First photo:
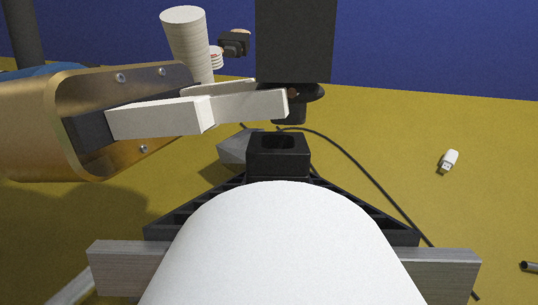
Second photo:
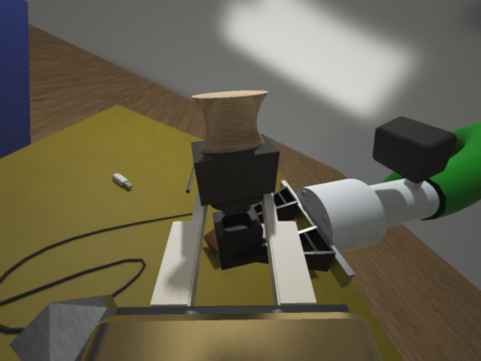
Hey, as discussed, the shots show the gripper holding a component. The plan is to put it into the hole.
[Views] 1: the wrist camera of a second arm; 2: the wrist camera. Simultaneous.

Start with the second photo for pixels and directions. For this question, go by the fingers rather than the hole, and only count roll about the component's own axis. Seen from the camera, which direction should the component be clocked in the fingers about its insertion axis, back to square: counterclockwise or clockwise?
clockwise
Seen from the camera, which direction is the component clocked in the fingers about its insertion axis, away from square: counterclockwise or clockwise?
counterclockwise
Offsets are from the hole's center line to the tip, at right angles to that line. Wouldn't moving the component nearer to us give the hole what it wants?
Yes
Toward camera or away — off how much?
5 mm away from the camera.
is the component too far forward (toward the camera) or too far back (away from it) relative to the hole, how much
too far back, 5 mm
